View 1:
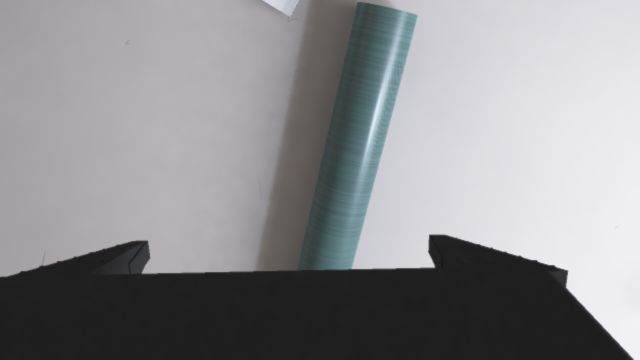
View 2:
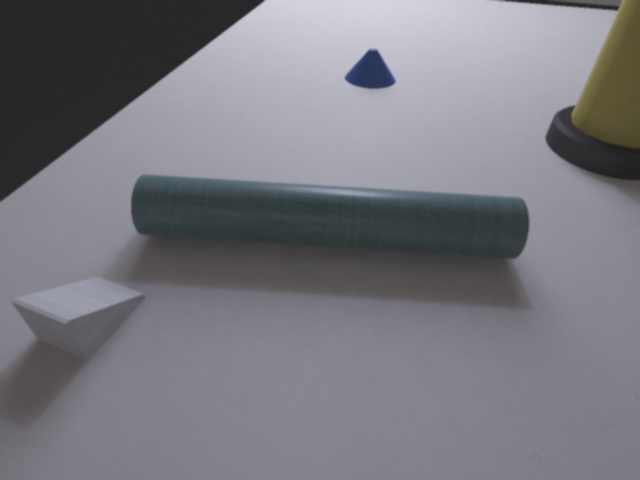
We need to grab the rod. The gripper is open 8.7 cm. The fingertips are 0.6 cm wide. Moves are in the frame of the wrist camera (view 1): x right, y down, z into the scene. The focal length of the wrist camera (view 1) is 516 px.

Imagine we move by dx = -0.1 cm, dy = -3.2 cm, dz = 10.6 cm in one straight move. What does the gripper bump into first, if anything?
Nothing

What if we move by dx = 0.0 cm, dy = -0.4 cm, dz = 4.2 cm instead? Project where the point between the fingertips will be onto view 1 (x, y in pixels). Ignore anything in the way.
[295, 222]

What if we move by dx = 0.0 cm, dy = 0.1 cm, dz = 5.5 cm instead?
[296, 231]
